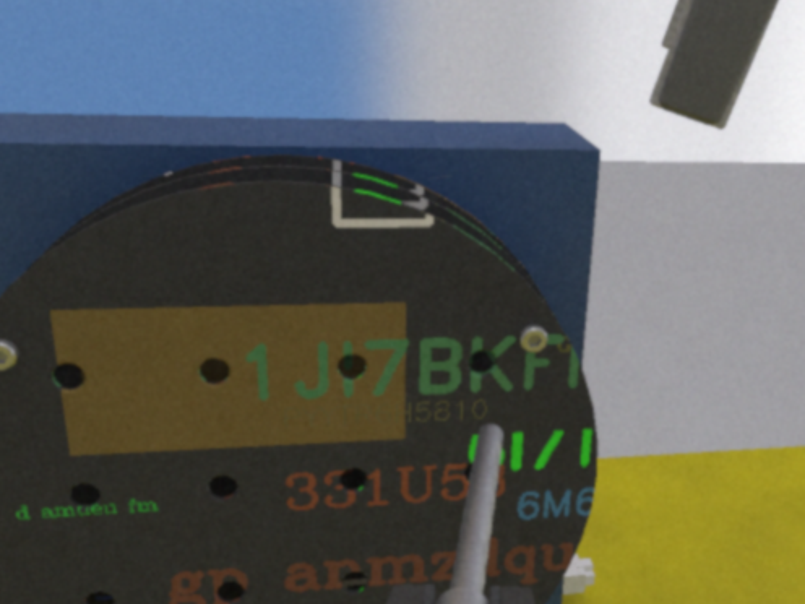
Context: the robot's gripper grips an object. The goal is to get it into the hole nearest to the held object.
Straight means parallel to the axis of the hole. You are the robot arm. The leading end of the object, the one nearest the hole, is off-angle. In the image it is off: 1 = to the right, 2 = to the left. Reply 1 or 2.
1
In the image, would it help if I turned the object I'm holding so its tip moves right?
No
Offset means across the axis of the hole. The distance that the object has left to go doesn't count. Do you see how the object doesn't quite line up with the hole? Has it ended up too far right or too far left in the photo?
It's ended up too far left.
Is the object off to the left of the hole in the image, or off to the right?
It's off to the left.
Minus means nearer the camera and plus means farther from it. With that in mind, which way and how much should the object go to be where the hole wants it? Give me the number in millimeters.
-2.7 mm
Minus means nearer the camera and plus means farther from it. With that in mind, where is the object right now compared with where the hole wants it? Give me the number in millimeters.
+2.7 mm
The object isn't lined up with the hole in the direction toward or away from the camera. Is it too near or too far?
Too far
